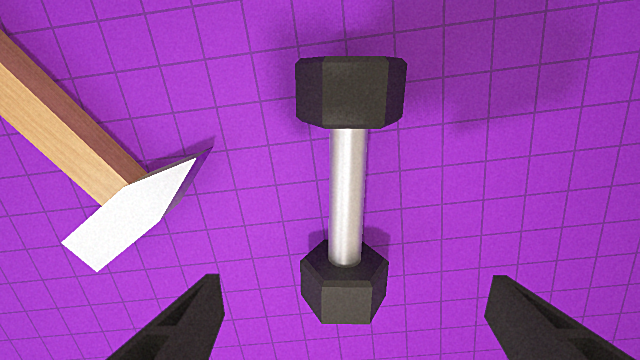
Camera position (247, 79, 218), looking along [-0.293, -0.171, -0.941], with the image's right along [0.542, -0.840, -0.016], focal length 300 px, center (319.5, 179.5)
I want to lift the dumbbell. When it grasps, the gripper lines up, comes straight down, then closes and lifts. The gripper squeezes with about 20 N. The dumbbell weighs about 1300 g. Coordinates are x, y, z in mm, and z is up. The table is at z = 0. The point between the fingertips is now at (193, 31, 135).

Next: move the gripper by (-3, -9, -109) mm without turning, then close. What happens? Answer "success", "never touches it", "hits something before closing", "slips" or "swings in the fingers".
success

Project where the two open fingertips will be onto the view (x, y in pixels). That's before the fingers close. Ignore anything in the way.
(282, 194) and (413, 194)

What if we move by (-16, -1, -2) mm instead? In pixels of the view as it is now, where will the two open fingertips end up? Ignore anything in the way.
(207, 320) and (456, 322)

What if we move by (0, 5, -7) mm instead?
(216, 274) and (467, 275)

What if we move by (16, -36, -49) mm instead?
(330, 237) and (512, 237)

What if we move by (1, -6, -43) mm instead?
(262, 237) and (452, 237)

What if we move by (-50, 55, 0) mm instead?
(24, 320) and (274, 321)

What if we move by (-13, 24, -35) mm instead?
(186, 236) and (387, 236)

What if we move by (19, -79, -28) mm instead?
(415, 302) and (616, 303)
